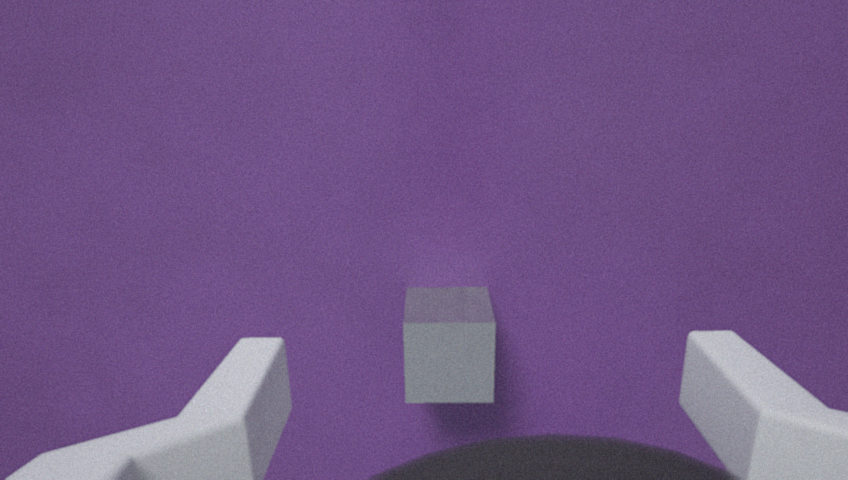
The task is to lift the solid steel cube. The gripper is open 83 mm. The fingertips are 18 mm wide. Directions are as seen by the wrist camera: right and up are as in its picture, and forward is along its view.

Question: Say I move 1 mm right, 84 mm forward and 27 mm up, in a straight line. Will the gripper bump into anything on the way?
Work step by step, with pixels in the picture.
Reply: Path of the gripper's tip: (484, 372) to (462, 242)
Height above the table: 80 mm to -8 mm
After 80 mm, a finger hits the table at (342, 229).
Answer: Yes

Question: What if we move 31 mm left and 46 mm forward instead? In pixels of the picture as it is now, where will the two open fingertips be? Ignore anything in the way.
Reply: (220, 338) and (505, 333)

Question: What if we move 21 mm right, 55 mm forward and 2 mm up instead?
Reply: (398, 326) and (669, 322)

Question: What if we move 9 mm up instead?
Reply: (288, 331) and (683, 325)

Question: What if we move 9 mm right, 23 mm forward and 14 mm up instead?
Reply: (347, 299) and (678, 293)
